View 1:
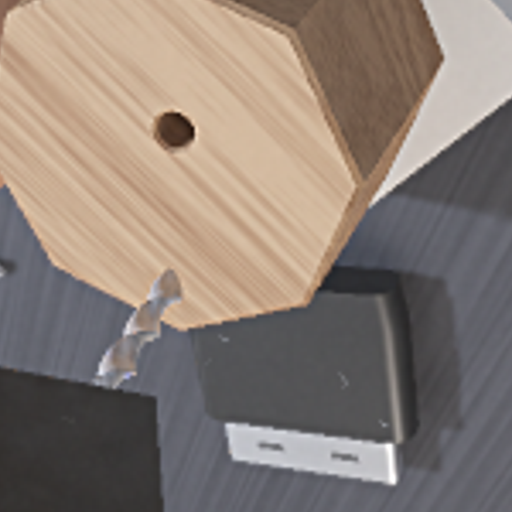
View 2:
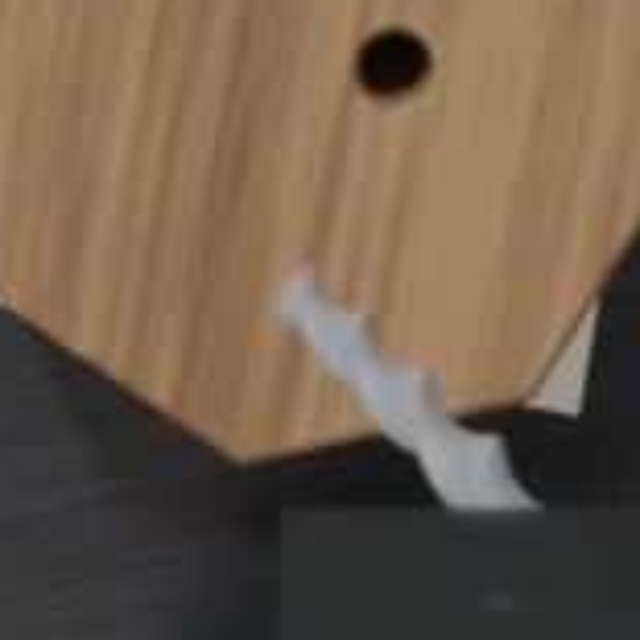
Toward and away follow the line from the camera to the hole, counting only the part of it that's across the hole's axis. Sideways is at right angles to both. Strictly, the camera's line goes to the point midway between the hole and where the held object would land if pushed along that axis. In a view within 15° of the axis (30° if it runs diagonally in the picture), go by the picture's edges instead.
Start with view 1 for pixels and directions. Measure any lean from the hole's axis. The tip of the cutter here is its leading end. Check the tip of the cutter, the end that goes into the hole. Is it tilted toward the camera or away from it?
Away from it
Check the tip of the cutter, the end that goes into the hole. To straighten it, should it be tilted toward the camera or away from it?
Toward the camera
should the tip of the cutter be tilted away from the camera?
no
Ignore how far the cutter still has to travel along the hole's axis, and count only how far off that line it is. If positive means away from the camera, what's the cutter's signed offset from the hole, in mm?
+4.7 mm
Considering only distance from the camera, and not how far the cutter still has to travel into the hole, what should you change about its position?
Move it closer to the camera
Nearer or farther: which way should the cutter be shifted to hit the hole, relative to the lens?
Nearer
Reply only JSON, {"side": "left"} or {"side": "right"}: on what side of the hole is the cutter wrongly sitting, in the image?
{"side": "right"}
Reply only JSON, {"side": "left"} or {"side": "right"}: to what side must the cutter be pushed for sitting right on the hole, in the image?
{"side": "left"}
